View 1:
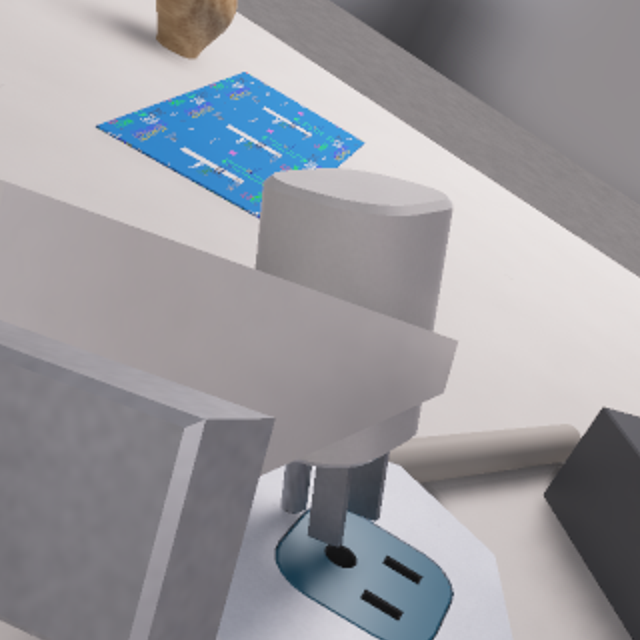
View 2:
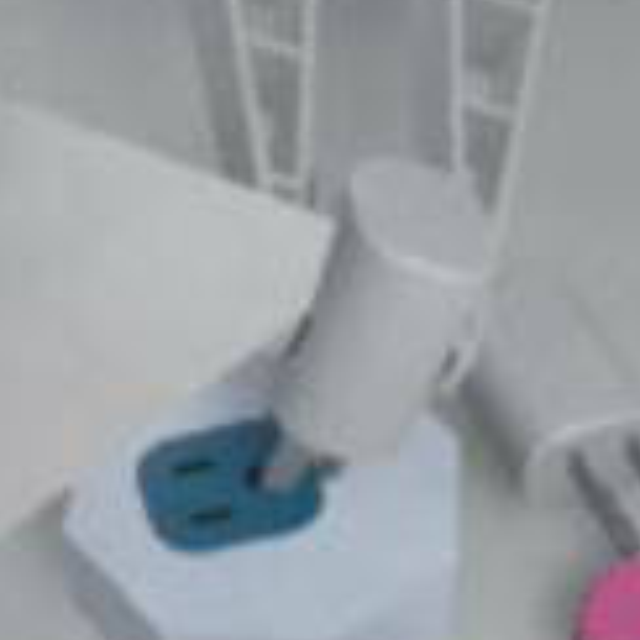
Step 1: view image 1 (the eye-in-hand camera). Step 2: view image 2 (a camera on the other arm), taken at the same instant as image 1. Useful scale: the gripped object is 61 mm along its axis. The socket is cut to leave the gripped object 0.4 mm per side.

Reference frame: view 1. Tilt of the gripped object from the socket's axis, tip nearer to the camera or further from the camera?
Nearer

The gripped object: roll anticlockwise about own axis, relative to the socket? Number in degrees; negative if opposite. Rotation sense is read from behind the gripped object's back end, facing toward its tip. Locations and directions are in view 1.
-13

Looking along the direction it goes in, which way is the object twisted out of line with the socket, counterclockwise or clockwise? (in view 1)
It's twisted 13° clockwise out of line.

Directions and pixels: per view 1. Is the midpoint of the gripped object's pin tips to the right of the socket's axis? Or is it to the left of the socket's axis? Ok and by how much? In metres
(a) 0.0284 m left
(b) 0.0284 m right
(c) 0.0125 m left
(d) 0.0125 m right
c

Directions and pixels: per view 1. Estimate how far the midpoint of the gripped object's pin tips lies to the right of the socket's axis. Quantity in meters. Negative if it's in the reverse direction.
-0.0125

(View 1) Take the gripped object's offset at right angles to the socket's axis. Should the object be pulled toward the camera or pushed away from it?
pulled

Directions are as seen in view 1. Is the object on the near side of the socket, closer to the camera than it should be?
No

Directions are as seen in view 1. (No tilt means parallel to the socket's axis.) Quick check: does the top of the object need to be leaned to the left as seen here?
No.

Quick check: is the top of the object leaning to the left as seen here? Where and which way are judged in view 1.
Yes.
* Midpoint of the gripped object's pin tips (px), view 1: [320, 519]
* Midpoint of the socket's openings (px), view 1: [368, 572]
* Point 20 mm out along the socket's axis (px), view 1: [419, 490]
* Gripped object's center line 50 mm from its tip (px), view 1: [354, 254]
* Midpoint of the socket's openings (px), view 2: [229, 484]
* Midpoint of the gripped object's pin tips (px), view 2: [298, 468]
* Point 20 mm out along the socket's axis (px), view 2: [227, 408]
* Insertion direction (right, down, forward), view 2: [-0.05, 0.74, 0.67]
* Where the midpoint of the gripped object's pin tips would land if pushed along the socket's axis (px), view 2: [298, 478]
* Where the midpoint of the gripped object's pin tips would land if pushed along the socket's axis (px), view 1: [313, 530]

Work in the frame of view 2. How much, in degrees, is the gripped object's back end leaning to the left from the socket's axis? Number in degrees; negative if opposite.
-20

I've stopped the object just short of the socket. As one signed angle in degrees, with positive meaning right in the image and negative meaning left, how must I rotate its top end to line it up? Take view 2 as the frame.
-20°
